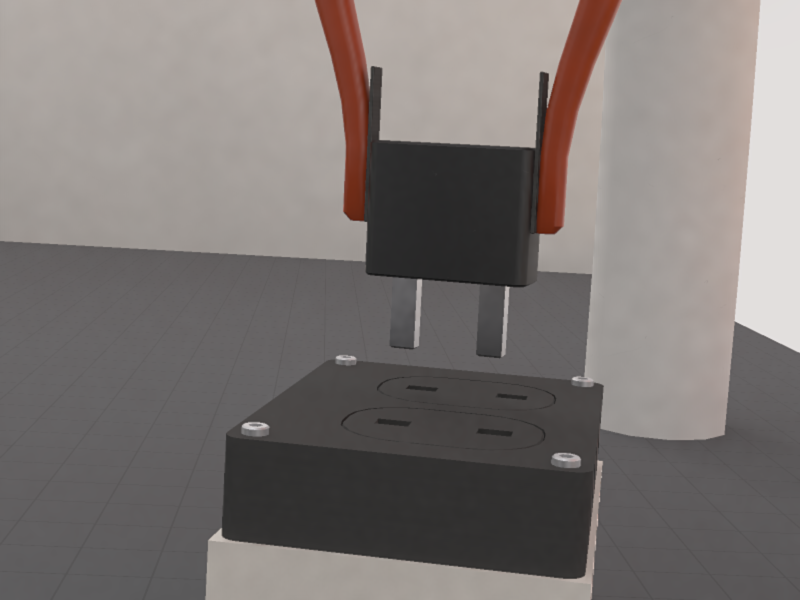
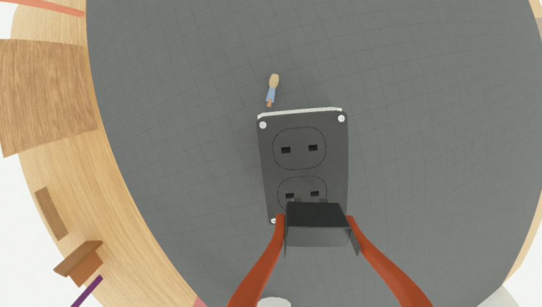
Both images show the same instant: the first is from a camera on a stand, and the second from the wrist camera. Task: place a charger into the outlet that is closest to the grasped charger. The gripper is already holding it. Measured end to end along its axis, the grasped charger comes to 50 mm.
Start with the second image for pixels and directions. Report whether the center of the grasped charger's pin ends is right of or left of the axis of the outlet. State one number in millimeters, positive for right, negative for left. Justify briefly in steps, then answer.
Tip at [309, 199], outlet at [302, 194]
Gap along the axis ≈ 9.5 mm
Pushed straight in, it lands at [308, 194]
Its miss has a component of 6.3 px right
Scale that way ≈ 1.15 px/mm
Offset = 6.3 / 1.15 = 5.5 mm
Answer: 5.5
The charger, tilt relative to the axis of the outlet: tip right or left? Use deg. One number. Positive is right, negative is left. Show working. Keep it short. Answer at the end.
Tip at [309, 199]
50 mm back along its center line: [318, 237]
If it were straight, that would be at [317, 237]
The difference has a component of 1.1 px right
At about 1.63 px/mm, that's 1.1 / 1.63 = 0.7 mm
Its back end leans asin(0.7 / 50) = 1° that way, so its tip points left
Answer: -1
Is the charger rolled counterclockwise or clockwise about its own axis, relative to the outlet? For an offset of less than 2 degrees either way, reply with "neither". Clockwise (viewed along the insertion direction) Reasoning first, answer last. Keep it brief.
Across its tip, its midline runs from [292, 199] to [326, 200]
Matched to the outlet, that would run from [292, 201] to [326, 198]
So it's rolled about 8° clockwise
Answer: Clockwise
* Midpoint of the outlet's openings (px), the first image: [466, 392]
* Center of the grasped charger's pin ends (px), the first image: [446, 352]
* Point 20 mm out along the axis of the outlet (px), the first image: [472, 311]
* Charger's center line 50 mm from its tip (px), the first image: [457, 145]
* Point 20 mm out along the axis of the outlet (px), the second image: [304, 206]
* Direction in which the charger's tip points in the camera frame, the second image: [0.07, -0.25, 0.97]
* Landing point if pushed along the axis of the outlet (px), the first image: [444, 390]
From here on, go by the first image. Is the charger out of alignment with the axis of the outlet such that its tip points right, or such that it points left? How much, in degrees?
Right, 1 degree
